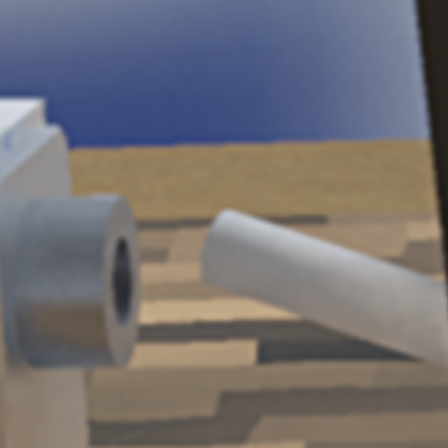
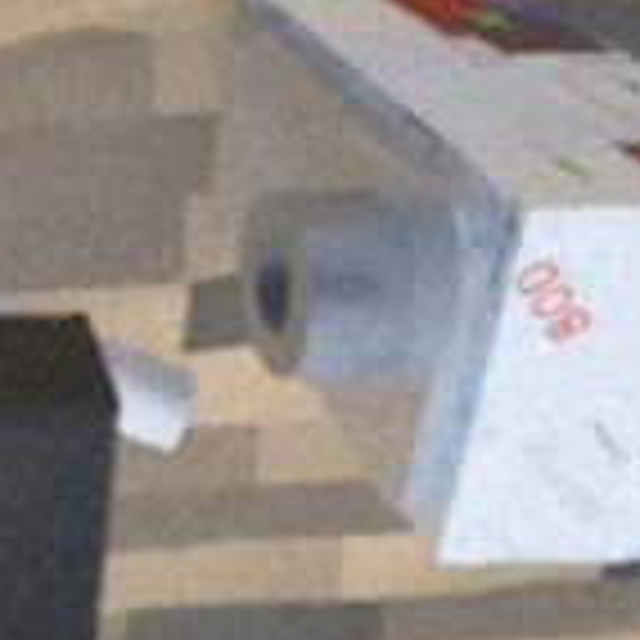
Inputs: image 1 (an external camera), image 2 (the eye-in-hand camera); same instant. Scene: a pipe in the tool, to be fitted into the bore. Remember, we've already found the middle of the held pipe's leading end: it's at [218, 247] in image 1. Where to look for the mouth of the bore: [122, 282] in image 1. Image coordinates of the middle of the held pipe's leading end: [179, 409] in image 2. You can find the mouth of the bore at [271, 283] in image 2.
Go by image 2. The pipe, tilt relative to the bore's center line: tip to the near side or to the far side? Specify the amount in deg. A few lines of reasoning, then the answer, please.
If it were straight, the pipe would be seen about 74° from end-on
It's seen about 77° from end-on
Its back end leans 77 - 74 = 3° to the far side, so its tip points to the near side
Answer: 3 degrees to the near side

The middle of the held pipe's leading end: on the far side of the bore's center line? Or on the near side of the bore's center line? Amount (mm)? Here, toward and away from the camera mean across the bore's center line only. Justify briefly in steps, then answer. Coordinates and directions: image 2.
Image 2: tip at [179, 409], bore at [271, 283]
Image 1: tip at [218, 247], bore at [122, 282]
Let g be the gap along the axis, d the offset away from image 2's camera, and s the offset downward in image 2
s ≈ 17.7 mm
In image 2 it looks 14.1 mm out along the axis: 0.94 g + 0.35 d - 0.02 s = 14.1
In image 1 it looks -5.3 mm across the axis (down is positive): 0.64 d - 0.77 s = -5.3
Solving: g = 10.5 mm, d = 13.0 mm
Answer: 13.0 mm to the far side

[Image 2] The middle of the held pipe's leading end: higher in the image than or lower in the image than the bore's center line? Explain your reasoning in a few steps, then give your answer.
Tip at [179, 409], bore at [271, 283]
Gap along the axis ≈ 10.7 mm
Pushed straight in, it lands at [251, 408]
Its miss has a component of 125.7 px toward the bottom of the picture
Scale that way ≈ 7.11 px/mm
Offset = 125.7 / 7.11 = 17.7 mm
Answer: Lower

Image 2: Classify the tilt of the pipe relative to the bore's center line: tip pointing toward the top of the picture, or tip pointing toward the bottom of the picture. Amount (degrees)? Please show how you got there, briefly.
Tip at [179, 409]
10 mm back along its center line: [114, 385]
If it were straight, that would be at [111, 411]
The difference has a component of 25.7 px toward the top of the picture
At about 6.95 px/mm, that's 25.7 / 6.95 = 3.7 mm
Its back end leans asin(3.7 / 10) = 22° that way, so its tip points toward the bottom of the picture
Answer: 22 degrees down
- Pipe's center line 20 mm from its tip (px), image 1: [331, 285]
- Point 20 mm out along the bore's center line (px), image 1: [253, 280]
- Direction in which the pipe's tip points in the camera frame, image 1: [-0.89, -0.30, 0.34]
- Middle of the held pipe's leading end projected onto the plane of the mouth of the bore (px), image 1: [151, 248]

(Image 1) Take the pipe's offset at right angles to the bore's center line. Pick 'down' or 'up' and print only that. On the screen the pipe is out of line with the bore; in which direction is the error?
up
